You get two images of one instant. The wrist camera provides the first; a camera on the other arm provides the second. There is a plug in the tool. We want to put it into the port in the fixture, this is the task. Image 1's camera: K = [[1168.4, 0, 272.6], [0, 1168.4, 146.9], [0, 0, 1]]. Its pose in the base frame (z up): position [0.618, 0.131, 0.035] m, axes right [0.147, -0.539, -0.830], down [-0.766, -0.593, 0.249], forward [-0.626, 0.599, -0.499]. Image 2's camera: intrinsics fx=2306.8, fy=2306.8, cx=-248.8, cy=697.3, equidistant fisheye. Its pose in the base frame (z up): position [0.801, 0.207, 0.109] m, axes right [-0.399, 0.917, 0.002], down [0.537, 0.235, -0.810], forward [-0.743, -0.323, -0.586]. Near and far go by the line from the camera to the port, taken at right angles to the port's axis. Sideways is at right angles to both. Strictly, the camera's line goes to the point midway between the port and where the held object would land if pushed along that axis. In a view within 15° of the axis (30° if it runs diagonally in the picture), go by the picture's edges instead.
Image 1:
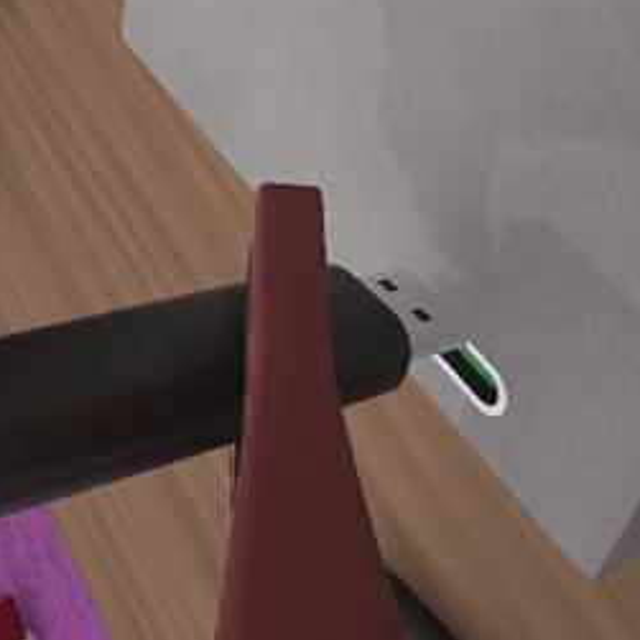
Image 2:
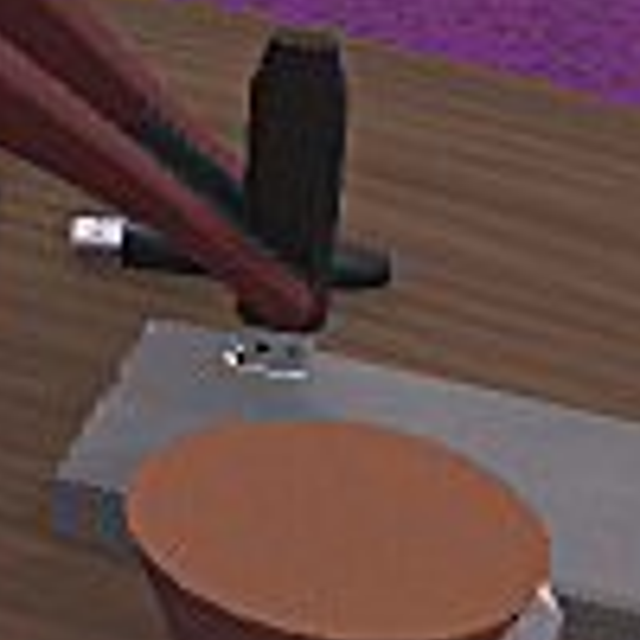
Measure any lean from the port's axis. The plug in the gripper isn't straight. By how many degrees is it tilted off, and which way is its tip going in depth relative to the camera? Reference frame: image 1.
9°, tip away from the camera
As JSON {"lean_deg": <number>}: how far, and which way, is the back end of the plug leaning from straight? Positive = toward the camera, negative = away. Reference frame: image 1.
{"lean_deg": 9}
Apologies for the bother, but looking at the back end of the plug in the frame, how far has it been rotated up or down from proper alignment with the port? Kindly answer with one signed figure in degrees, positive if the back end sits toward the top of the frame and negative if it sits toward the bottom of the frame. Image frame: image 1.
+5°
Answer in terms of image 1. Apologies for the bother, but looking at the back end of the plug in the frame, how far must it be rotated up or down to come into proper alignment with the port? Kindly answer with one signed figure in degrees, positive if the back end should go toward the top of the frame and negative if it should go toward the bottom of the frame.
-5°
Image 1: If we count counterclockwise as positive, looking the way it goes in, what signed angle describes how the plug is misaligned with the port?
7°
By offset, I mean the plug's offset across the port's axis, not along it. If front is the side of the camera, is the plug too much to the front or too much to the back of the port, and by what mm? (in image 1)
Too much to the front, 3.7 mm.
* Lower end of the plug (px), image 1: [432, 305]
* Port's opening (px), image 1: [460, 359]
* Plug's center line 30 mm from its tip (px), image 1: [64, 405]
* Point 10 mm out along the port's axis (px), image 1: [356, 406]
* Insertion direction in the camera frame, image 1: [0.83, -0.25, 0.50]
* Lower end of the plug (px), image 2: [276, 365]
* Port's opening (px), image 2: [267, 364]
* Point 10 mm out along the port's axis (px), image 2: [276, 290]
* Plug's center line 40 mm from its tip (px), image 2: [301, 72]
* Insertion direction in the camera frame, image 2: [0.00, 0.81, 0.59]
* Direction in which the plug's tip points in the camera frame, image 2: [0.07, 0.70, 0.71]
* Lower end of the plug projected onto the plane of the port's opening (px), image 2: [273, 386]
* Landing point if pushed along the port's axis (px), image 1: [461, 293]
